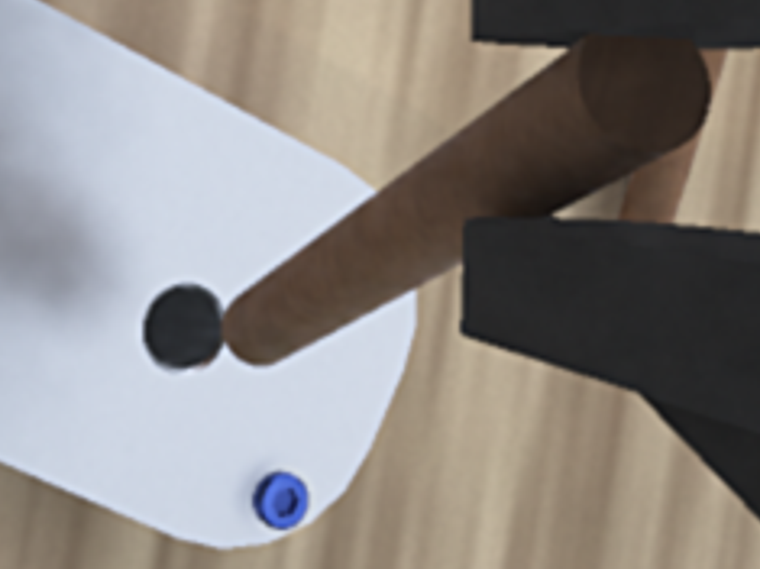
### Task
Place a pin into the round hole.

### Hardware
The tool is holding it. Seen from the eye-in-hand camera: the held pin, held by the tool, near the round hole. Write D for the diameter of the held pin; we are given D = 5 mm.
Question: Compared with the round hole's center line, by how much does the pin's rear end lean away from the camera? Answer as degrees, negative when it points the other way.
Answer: -15

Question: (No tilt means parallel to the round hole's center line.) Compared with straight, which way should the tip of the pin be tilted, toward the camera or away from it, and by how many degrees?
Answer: Toward the camera, 15°

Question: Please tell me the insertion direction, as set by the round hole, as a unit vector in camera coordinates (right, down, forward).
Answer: [-0.39, 0.00, 0.92]

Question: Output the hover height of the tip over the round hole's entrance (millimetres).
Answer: 17 mm

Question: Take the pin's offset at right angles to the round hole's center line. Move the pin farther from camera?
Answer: Yes

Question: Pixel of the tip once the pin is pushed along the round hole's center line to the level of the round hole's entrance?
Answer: [161, 298]

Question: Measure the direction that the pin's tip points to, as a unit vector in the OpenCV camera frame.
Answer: [-0.22, 0.28, 0.94]

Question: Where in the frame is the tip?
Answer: [259, 328]

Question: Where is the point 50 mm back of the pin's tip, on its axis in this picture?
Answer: [584, 121]

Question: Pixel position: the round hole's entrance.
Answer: [185, 328]
